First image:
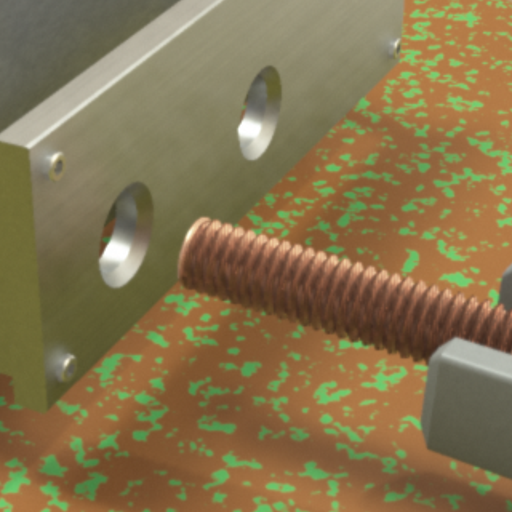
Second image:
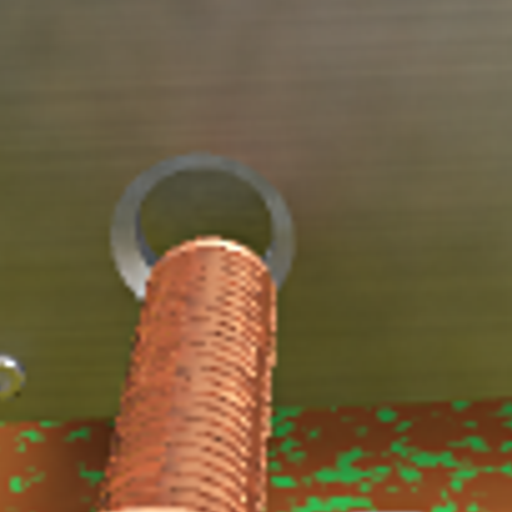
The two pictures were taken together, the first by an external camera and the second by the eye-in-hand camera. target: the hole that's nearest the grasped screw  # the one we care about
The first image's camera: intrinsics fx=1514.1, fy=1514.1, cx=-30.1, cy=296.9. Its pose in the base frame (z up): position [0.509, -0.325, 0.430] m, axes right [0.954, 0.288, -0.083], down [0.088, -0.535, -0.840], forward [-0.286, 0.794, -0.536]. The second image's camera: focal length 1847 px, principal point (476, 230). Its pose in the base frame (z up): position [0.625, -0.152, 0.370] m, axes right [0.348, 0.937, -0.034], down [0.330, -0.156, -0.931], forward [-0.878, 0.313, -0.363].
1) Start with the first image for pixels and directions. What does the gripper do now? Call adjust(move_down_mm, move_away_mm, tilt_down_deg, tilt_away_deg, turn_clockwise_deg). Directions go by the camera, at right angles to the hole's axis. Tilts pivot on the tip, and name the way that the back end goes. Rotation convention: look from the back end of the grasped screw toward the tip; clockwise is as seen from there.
adjust(0.0, -2.1, -2, -3, 0)
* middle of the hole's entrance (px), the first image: (127, 235)
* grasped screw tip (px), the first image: (193, 252)
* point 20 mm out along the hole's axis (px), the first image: (241, 264)
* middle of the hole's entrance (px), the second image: (203, 239)
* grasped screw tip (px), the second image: (211, 295)
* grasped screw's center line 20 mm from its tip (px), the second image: (195, 408)
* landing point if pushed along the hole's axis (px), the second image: (222, 250)
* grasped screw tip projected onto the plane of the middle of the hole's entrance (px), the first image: (132, 236)
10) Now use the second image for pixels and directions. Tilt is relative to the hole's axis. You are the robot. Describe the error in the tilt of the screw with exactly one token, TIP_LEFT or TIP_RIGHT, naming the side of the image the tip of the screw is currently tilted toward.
TIP_LEFT
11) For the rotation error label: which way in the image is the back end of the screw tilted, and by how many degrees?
Right, 2°
